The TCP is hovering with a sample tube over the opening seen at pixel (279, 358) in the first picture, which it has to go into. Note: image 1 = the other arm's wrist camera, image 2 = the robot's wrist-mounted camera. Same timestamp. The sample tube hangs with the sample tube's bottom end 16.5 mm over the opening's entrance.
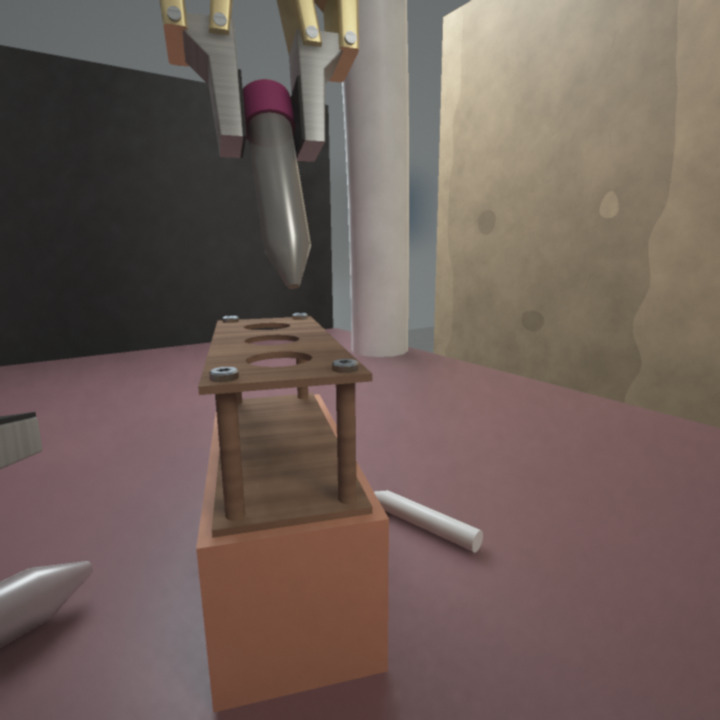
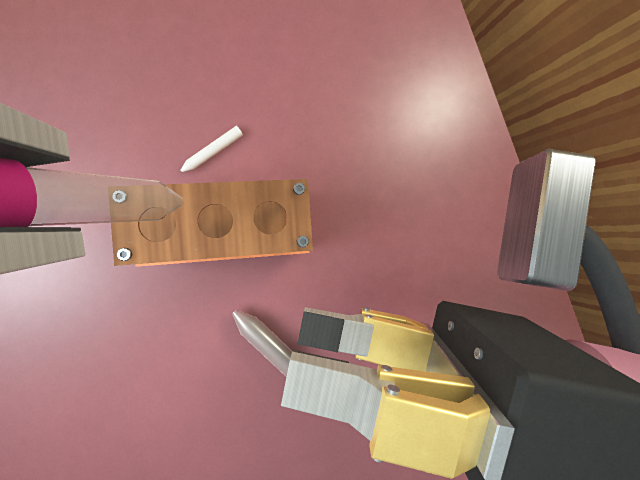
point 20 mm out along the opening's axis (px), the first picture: x=275, y=286
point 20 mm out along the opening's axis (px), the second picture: x=271, y=215
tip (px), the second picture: x=180, y=201
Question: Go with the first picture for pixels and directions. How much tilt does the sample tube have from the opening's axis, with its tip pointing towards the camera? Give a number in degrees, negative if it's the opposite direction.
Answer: 28
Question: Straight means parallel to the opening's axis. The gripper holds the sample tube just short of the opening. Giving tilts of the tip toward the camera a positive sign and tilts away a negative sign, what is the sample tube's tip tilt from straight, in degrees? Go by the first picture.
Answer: +28°
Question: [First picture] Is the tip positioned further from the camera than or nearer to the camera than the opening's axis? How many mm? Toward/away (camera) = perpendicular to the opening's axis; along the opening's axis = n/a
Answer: further, 43.1 mm
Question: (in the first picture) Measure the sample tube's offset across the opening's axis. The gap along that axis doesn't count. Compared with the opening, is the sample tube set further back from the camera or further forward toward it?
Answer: Further back
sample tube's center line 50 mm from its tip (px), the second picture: x=74, y=198
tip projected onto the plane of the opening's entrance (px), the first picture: x=295, y=331
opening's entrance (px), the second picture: x=270, y=217
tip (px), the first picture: x=293, y=286
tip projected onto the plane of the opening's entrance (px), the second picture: x=187, y=204
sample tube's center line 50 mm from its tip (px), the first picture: x=275, y=167
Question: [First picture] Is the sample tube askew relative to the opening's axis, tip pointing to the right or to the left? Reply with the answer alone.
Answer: right
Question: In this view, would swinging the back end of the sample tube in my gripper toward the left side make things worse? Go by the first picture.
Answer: Yes
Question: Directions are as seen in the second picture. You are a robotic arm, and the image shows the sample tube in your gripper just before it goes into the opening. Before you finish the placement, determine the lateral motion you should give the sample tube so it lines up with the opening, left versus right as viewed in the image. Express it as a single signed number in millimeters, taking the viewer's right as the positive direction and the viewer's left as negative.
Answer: +43.0 mm
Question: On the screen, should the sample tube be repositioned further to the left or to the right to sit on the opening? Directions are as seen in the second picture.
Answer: It should be repositioned further to the right.
